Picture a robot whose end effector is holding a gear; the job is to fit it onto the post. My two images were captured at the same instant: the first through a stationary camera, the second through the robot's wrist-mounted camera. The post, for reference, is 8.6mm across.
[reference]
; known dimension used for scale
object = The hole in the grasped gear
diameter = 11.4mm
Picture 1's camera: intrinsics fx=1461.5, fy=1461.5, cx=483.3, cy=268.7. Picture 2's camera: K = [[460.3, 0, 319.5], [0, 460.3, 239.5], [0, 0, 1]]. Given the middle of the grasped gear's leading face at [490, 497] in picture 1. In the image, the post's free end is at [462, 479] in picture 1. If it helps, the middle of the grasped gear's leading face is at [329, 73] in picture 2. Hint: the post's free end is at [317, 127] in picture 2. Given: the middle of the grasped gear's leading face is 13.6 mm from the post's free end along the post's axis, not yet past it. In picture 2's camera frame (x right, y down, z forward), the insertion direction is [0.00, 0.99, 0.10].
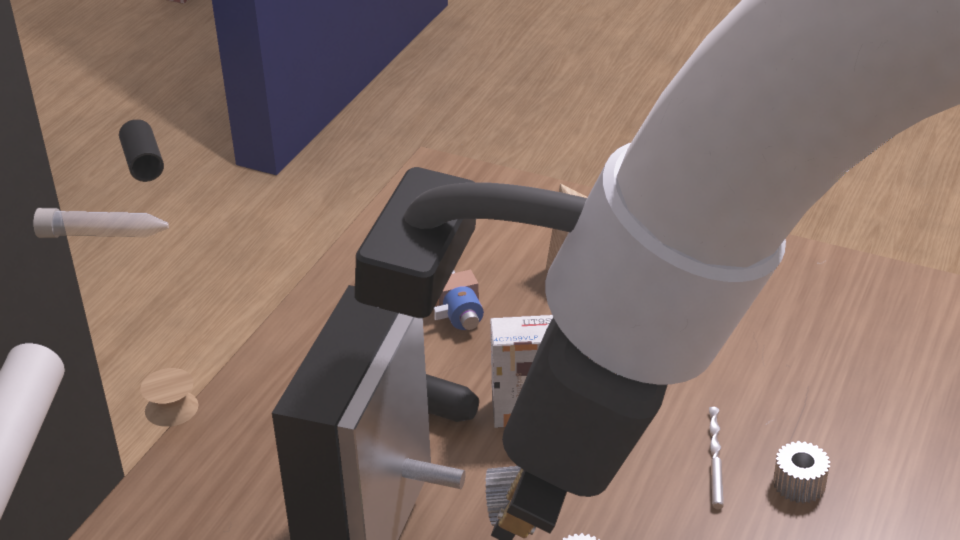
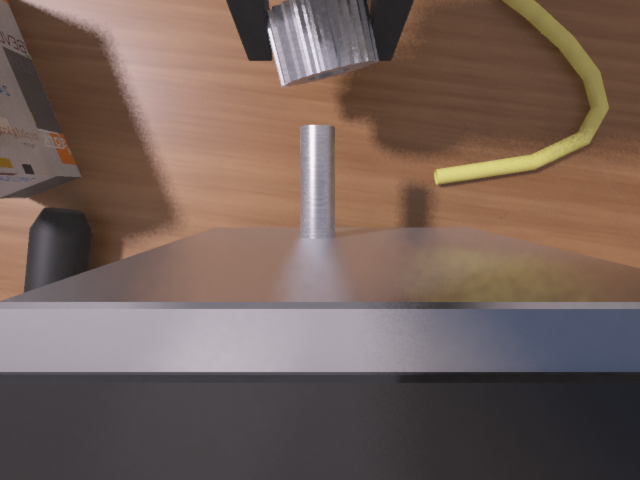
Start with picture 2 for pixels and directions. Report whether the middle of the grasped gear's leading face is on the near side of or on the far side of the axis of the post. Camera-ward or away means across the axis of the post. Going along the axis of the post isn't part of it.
far side

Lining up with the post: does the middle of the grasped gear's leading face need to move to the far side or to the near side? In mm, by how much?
4.0 mm to the near side

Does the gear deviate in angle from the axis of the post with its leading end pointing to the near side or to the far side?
far side

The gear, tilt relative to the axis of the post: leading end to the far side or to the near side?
far side

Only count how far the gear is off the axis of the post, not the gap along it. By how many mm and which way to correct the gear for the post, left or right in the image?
3.0 mm left

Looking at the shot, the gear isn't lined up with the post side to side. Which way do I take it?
Left

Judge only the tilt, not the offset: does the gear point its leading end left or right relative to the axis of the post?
right

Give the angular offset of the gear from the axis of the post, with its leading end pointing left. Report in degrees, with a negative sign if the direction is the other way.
-13.7
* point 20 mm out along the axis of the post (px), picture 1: [506, 488]
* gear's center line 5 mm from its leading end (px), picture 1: [501, 496]
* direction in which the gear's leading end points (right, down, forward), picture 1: [-0.98, 0.10, 0.15]
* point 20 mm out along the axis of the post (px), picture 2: [317, 42]
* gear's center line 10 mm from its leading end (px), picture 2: [320, 32]
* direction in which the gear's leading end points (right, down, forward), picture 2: [0.24, 0.94, 0.25]
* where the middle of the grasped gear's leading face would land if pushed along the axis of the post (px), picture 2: [329, 129]
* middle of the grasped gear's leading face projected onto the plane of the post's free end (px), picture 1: [460, 490]

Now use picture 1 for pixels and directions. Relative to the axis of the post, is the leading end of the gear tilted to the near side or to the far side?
near side

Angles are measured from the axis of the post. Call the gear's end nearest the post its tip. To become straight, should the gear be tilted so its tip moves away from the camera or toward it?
It should be tilted so its tip moves away from the camera.
